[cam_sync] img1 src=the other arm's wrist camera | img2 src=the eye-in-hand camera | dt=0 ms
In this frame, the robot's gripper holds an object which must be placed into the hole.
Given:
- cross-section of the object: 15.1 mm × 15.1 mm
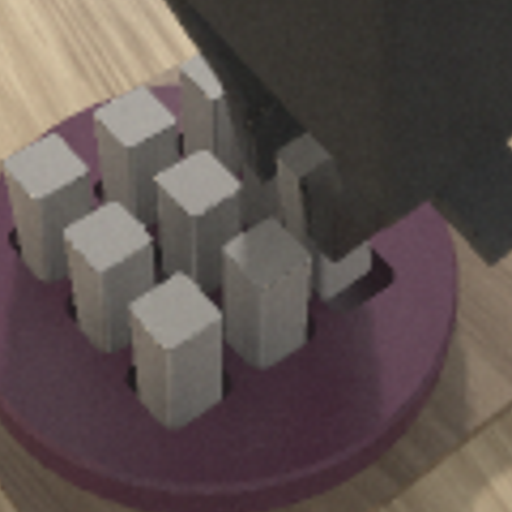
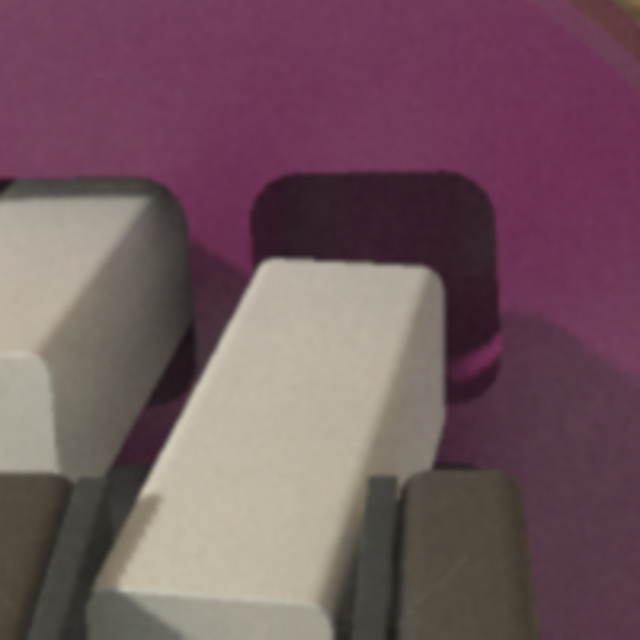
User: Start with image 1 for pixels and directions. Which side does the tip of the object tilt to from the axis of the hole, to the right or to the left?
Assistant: right

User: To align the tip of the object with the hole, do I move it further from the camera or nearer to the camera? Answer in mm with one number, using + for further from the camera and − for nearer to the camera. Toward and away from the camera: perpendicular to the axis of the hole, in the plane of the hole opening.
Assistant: +1

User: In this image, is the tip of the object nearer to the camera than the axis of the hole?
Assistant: yes

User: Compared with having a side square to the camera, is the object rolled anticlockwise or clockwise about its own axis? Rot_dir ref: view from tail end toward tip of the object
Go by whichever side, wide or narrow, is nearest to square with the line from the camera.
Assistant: anticlockwise

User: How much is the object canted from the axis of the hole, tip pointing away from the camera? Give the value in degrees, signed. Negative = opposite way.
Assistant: +2

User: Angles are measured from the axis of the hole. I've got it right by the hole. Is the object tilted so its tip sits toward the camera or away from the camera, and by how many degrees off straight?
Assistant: Tip away from the camera, 2°

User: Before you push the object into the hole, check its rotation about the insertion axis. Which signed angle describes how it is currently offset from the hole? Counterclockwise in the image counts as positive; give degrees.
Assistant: -3°
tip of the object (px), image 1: [330, 265]
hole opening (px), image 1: [344, 271]
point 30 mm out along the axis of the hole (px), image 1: [354, 194]
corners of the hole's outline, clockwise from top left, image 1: [287, 264], [349, 225], [402, 277], [340, 319]
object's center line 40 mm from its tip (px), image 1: [320, 160]
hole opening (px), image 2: [375, 289]
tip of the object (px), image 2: [351, 346]
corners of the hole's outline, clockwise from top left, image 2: [246, 173], [493, 169], [503, 404], [261, 406]
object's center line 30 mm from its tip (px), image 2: [259, 582]
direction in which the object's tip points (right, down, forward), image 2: [0.12, -0.27, 0.96]
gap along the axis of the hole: 3 mm
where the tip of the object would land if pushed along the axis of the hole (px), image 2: [357, 329]
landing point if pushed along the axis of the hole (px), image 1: [329, 273]
